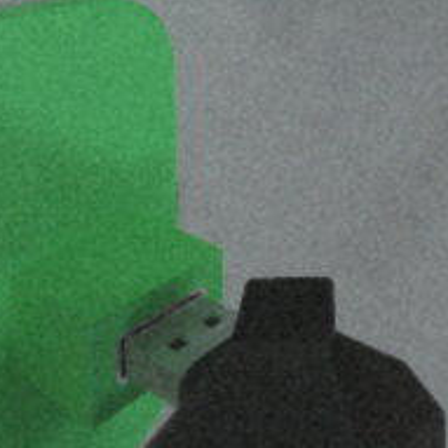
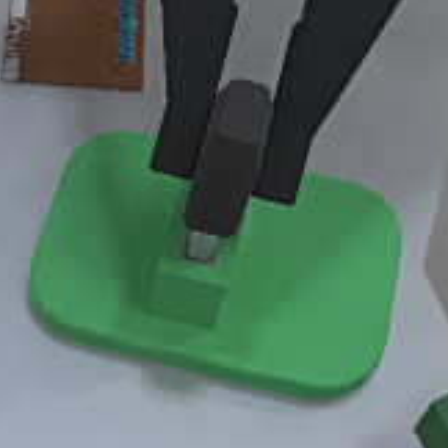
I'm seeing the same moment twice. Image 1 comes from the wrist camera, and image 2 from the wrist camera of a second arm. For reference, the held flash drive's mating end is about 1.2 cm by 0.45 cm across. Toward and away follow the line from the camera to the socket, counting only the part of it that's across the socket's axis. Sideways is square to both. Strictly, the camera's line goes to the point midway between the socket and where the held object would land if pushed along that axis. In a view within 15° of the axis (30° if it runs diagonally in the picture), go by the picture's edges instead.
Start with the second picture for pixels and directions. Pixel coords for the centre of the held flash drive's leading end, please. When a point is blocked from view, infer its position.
(204, 231)

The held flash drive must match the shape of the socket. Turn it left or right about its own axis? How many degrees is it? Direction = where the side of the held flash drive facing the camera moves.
0 degrees

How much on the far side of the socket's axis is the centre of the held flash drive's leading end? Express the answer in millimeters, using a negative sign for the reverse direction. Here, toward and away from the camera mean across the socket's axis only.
-0.1

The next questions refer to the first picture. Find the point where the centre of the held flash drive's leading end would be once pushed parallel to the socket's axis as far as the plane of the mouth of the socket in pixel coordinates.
(163, 332)

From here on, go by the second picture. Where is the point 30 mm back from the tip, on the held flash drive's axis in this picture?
(237, 133)

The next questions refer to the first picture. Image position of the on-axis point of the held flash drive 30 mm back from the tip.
(361, 441)

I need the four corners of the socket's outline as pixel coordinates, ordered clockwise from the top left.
(119, 340), (200, 290), (201, 326), (120, 379)

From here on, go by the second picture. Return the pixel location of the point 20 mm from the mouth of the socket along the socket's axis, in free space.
(221, 167)

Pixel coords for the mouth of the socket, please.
(205, 231)

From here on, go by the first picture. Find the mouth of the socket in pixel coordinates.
(162, 332)

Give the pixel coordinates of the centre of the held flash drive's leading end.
(164, 333)

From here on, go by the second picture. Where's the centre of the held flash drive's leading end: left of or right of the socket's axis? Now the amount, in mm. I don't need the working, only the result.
Left, 0.1 mm

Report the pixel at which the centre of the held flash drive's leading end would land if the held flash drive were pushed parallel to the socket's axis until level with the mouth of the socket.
(204, 232)

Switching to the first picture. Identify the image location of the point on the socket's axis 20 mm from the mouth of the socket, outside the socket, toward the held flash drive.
(284, 406)
